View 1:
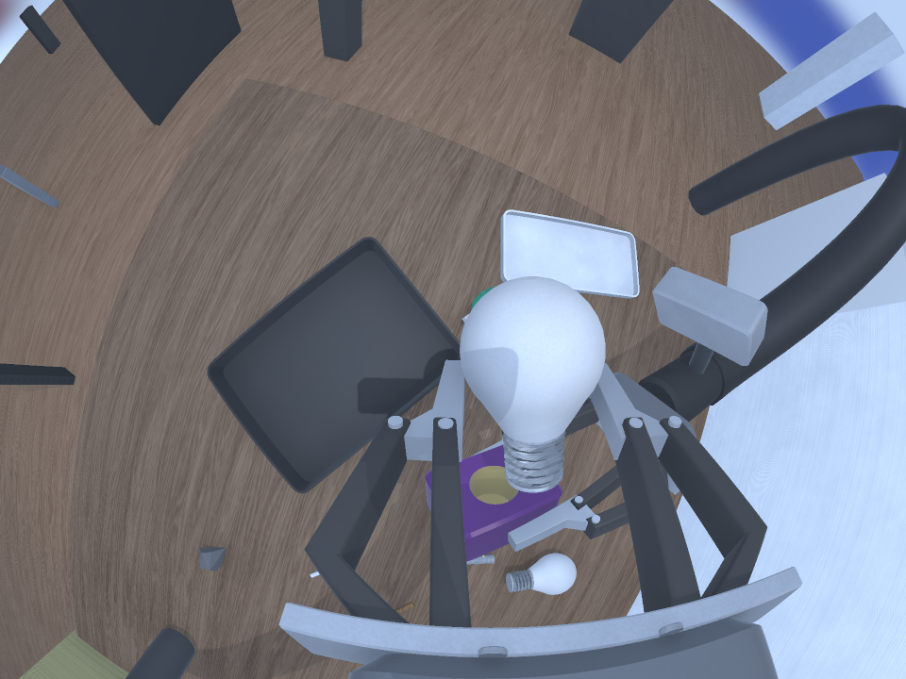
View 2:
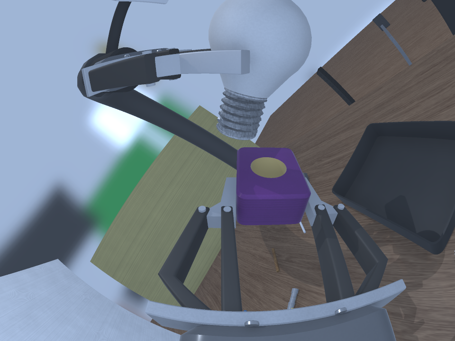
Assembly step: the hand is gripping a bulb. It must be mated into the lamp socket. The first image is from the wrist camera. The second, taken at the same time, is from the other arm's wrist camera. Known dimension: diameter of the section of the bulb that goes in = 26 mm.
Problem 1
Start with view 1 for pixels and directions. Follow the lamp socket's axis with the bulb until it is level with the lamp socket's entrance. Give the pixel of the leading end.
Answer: (525, 512)

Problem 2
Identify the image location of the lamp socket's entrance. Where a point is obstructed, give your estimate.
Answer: (494, 484)

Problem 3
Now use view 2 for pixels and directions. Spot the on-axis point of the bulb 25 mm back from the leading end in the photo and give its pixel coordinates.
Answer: (246, 92)

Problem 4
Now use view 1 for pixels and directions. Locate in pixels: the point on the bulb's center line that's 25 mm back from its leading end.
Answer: (534, 427)

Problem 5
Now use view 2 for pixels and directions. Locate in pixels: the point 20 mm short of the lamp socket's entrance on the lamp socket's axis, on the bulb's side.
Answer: (271, 141)

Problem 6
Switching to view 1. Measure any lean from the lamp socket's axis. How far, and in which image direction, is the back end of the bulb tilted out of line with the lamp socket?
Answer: 8° to the left

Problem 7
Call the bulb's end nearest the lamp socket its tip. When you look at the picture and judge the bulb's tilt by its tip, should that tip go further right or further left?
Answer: The tip should go further left.

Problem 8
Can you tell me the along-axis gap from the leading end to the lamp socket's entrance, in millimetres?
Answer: 30

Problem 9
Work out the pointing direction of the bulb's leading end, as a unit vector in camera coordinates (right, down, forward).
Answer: [0.10, 0.95, 0.29]

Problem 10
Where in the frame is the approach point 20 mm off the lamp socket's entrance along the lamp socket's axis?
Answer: (497, 459)

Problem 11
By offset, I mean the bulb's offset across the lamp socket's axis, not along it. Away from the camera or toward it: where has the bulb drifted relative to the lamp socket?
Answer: Toward it

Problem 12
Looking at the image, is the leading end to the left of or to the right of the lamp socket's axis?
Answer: right

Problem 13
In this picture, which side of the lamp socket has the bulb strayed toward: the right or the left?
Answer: It has strayed toward the right.

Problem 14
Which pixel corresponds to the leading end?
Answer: (533, 475)

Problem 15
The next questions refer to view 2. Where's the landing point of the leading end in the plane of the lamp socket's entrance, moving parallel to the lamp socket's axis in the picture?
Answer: (236, 170)

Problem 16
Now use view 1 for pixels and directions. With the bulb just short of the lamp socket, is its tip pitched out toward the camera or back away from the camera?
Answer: Out toward the camera

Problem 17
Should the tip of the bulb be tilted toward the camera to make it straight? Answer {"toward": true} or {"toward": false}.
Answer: {"toward": false}

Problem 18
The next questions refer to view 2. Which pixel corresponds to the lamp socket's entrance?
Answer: (268, 166)

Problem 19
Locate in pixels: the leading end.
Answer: (236, 130)
